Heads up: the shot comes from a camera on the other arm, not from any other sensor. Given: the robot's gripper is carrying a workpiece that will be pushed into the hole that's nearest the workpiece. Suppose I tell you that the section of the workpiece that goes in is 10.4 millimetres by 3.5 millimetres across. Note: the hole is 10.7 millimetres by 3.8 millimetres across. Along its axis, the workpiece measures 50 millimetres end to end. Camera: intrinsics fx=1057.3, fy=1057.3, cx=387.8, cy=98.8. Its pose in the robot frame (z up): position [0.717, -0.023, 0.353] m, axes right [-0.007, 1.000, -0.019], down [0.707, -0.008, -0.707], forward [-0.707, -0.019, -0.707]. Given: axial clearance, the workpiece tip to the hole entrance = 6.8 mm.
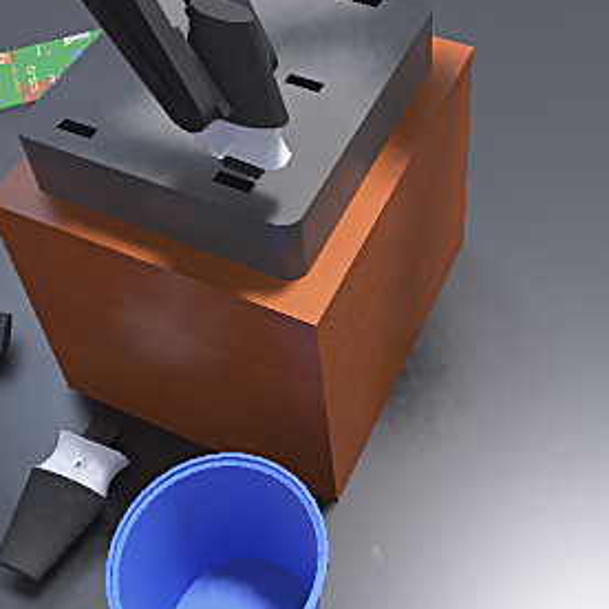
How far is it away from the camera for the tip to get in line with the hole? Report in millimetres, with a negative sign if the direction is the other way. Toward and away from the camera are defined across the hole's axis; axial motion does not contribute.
2.5

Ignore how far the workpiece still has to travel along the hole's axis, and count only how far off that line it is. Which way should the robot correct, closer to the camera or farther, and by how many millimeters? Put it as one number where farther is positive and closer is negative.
+2.5 mm

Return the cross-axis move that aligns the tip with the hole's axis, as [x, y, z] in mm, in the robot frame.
[-1.7, -3.6, 0.0]

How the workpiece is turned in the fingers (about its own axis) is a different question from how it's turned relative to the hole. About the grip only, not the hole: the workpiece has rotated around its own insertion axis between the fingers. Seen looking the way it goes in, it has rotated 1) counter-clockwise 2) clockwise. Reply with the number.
1

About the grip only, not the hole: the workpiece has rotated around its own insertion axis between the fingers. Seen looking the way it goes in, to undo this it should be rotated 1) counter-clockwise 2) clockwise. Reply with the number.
2

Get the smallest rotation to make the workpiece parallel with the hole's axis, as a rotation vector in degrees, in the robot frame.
[1, 2, 0]

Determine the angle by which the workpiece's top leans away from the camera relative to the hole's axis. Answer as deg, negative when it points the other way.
2

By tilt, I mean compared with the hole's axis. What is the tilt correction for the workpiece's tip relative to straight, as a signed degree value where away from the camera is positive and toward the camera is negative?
+2°

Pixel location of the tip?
(244, 168)

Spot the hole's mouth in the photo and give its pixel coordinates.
(234, 181)

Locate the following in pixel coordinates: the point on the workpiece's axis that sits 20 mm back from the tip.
(236, 109)

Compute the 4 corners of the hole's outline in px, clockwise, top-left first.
(219, 170), (256, 182), (249, 193), (211, 180)

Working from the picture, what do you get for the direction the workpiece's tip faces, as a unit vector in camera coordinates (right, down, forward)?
[0.00, 0.73, 0.68]

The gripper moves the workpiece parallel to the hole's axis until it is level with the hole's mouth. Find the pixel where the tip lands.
(247, 187)

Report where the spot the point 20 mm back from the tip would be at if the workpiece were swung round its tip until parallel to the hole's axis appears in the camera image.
(234, 111)

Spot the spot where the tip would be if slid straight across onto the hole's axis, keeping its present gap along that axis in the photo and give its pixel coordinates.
(230, 163)
